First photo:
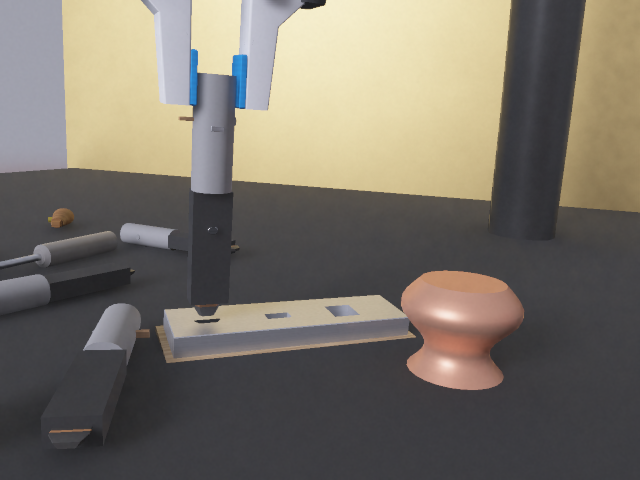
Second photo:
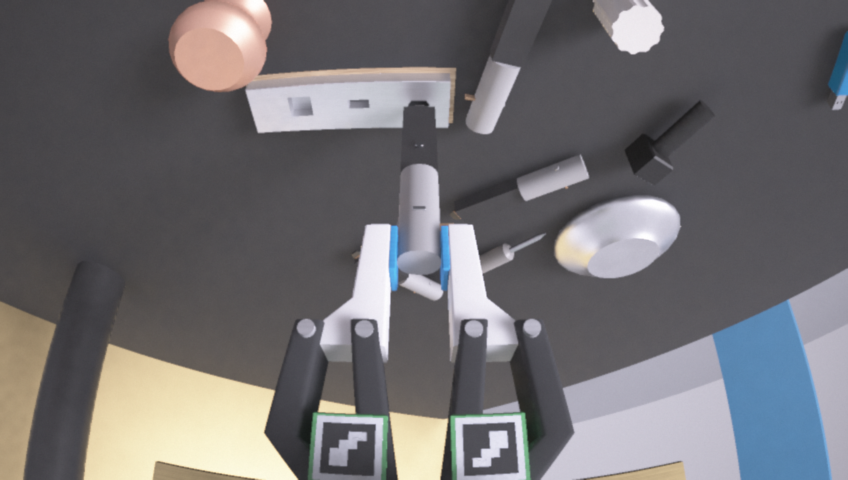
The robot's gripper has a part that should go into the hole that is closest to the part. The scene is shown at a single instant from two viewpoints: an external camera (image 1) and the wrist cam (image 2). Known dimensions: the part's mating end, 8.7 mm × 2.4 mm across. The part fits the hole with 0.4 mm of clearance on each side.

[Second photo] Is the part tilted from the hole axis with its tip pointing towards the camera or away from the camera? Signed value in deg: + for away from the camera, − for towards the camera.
0.0

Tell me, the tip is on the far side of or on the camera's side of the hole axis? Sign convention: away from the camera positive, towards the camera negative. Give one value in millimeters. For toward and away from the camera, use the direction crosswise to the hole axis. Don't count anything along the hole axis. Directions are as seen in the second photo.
0.2

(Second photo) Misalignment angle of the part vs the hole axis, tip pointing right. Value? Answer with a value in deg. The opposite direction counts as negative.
0.1

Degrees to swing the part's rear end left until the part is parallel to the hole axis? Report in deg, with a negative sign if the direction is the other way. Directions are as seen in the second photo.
-0.1

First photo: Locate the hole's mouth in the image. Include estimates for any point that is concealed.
(207, 321)

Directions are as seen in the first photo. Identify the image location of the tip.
(207, 315)

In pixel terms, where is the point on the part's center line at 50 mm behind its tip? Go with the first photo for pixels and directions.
(211, 173)

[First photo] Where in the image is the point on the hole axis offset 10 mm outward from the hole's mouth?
(208, 294)

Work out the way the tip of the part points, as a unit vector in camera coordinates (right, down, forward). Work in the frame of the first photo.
[-0.08, 0.96, 0.26]

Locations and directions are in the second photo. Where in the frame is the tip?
(419, 106)

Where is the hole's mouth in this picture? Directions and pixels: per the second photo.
(418, 103)

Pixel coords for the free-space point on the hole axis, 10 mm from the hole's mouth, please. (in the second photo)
(418, 116)

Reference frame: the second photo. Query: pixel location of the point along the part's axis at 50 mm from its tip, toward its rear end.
(419, 188)

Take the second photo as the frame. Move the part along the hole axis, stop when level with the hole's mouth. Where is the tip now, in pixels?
(419, 103)

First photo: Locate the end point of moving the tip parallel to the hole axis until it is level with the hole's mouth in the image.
(206, 321)

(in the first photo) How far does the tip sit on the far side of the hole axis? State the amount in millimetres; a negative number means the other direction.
0.1

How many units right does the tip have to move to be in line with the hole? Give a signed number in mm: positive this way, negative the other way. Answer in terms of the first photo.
0.3
